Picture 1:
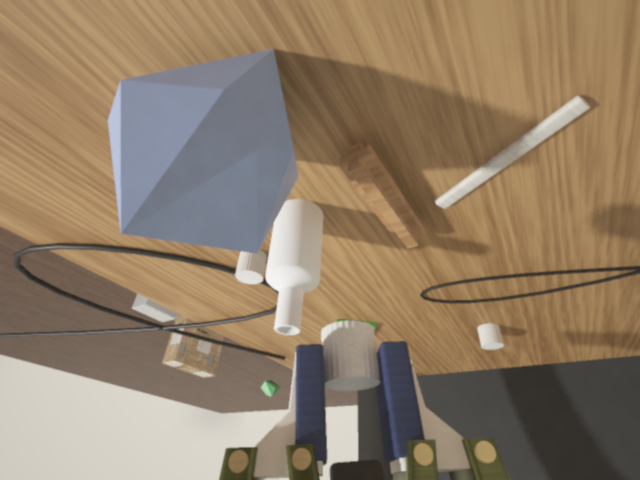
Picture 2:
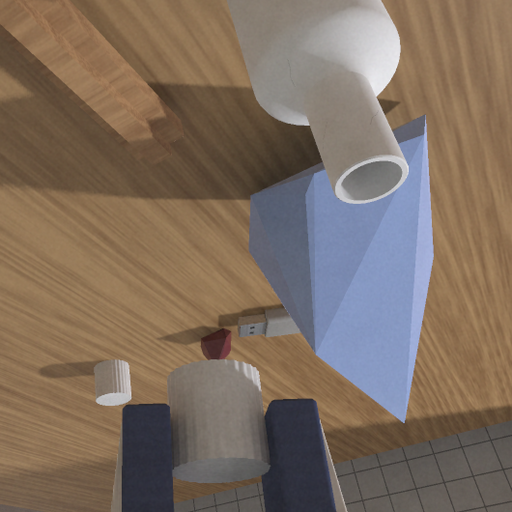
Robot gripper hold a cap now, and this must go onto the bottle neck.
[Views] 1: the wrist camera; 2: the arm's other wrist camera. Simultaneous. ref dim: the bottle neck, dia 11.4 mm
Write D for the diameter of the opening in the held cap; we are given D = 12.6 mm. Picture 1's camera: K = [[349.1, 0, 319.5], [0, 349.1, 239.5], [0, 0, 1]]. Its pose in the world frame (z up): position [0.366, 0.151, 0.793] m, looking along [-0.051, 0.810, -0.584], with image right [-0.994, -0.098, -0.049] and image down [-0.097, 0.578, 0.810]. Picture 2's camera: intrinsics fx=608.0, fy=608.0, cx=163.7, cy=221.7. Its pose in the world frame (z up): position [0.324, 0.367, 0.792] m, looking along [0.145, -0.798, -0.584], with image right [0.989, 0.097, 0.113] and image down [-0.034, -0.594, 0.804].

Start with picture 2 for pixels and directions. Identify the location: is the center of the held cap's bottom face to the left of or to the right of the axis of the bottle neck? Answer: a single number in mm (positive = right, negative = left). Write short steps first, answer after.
Leading end at [212, 377], bottle neck at [371, 181]
Gap along the axis ≈ 13.6 mm
Pushed straight on, it lands at [201, 312]
Its miss has a component of 193.3 px left
Scale that way ≈ 5.75 px/mm
Offset = 193.3 / 5.75 = 33.6 mm
Final answer: -33.6
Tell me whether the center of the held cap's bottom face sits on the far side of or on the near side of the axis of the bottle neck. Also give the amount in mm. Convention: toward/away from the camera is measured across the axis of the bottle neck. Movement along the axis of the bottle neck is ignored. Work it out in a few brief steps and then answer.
Picture 2: leading end at [212, 377], bottle neck at [371, 181]
Picture 1: leading end at [347, 330], bottle neck at [287, 330]
Let g be the gap along the axis, d the offset away from picture 2's camera, and s the offset to the right in picture 2
s ≈ -33.6 mm
In picture 2 it looks 23.5 mm out along the axis: 0.82 g + 0.55 d + 0.12 s = 23.5
In picture 1 it looks -1.5 mm out along the axis: 0.93 g - 0.33 d + 0.14 s = -1.5
Solving: g = 13.9 mm, d = 29.4 mm
Final answer: 29.4 mm to the far side
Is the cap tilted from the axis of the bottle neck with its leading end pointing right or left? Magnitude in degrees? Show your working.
Leading end at [212, 377]
10 mm back along its center line: [217, 431]
If it were straight, that would be at [221, 431]
The difference has a component of 4.4 px left
At about 5.59 px/mm, that's 4.4 / 5.59 = 0.8 mm
Its back end leans asin(0.8 / 10) = 5° that way, so its leading end points right
Final answer: 5° right
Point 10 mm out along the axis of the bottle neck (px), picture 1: [284, 353]
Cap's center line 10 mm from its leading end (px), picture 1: [350, 361]
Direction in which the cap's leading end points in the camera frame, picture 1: [-0.03, -0.81, 0.59]
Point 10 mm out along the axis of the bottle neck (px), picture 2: [392, 235]
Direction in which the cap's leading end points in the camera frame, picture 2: [-0.03, -0.81, 0.59]
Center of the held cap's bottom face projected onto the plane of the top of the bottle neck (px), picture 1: [347, 293]
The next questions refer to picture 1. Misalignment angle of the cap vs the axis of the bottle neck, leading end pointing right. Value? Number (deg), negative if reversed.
-5
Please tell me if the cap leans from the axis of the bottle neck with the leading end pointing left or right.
Left
